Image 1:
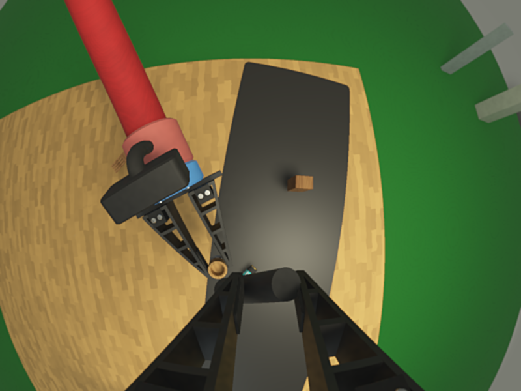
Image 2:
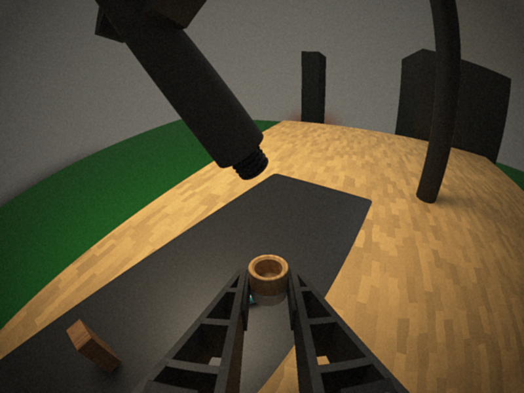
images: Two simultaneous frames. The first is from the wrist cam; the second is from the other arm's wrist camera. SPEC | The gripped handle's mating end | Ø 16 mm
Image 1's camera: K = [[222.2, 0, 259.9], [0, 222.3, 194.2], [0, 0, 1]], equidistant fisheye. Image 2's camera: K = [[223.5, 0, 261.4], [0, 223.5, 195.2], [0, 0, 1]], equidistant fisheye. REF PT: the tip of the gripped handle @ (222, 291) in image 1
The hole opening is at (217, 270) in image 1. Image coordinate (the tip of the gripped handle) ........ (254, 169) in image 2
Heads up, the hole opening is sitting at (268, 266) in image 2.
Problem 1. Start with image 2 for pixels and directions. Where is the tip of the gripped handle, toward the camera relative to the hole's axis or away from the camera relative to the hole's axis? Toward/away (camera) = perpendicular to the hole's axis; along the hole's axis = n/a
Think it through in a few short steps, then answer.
Image 2: tip at (254, 169), hole at (268, 266)
Image 1: tip at (222, 291), hole at (217, 270)
Let g be the gap along the axis, d the offset away from image 2's camera, and s the offset to the right in image 2
s ≈ -5.6 mm
In image 2 it looks 44.1 mm out along the axis: 0.75 g + 0.66 d + 0.02 s = 44.1
In image 1 it looks 5.8 mm across the axis (right is positive): 0.55 d - 0.84 s = 5.8
Solving: g = 57.2 mm, d = 2.0 mm
So: away
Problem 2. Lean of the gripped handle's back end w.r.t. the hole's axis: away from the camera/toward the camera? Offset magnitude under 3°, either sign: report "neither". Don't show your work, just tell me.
toward
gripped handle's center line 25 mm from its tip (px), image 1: (232, 290)
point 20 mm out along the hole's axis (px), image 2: (268, 237)
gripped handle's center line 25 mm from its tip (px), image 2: (223, 126)
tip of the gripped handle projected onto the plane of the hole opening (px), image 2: (258, 264)
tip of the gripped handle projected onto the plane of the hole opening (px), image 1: (222, 269)
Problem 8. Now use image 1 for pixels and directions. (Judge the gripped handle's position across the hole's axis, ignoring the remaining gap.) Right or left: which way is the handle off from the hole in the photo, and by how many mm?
Right, 5.9 mm
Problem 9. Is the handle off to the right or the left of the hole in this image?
The right
